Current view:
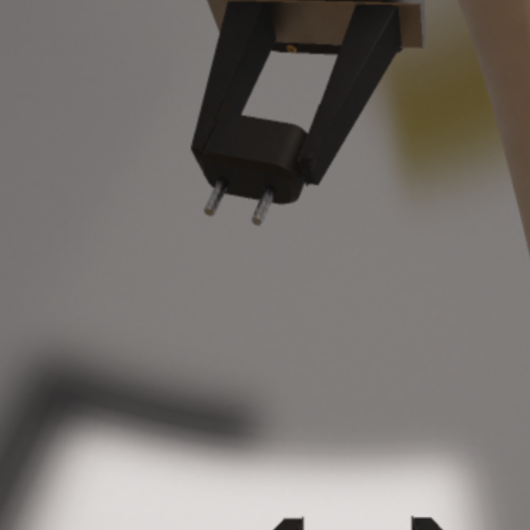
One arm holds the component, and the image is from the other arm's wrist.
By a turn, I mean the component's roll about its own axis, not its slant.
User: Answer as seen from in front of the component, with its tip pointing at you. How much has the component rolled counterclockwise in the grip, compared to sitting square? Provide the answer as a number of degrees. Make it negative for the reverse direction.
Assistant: -6
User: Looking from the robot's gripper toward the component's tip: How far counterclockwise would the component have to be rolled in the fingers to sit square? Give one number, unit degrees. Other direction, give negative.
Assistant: -6
